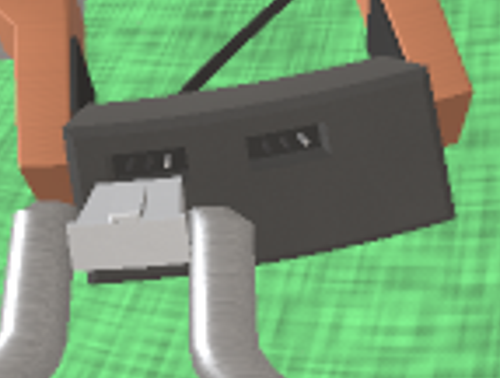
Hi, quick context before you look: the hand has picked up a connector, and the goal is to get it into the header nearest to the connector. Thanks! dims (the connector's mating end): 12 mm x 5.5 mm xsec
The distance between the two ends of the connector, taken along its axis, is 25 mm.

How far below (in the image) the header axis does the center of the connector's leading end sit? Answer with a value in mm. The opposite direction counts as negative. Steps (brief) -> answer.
Tip at (141, 197), header at (147, 169)
Gap along the axis ≈ 10.6 mm
Pushed straight in, it lands at (145, 182)
Its miss has a component of 13.0 px down in the image
Scale that way ≈ 5.77 px/mm
Offset = 13.0 / 5.77 = 2.3 mm
So: 2.3
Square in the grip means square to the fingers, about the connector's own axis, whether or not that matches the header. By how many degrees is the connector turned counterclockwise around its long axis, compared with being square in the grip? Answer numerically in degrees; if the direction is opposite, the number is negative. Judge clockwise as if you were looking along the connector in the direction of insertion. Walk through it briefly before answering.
Across its tip, its midline runs from (99, 200) to (183, 193)
Square in the fingers, that would run from (98, 195) to (184, 198)
So it's rolled about 7° counterclockwise
So: 7
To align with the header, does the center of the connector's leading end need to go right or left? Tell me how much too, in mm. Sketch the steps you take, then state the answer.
Tip at (141, 197), header at (147, 169)
Gap along the axis ≈ 10.6 mm
Pushed straight in, it lands at (145, 182)
Its miss has a component of 1.8 px left
Scale that way ≈ 6.54 px/mm
Offset = 1.8 / 6.54 = 0.3 mm
So: right, 0.3 mm
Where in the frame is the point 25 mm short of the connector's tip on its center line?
(129, 245)
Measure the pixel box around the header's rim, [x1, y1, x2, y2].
[103, 146, 190, 190]
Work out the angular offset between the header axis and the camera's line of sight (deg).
12 degrees
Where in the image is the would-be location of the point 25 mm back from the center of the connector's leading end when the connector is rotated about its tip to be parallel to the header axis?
(129, 245)
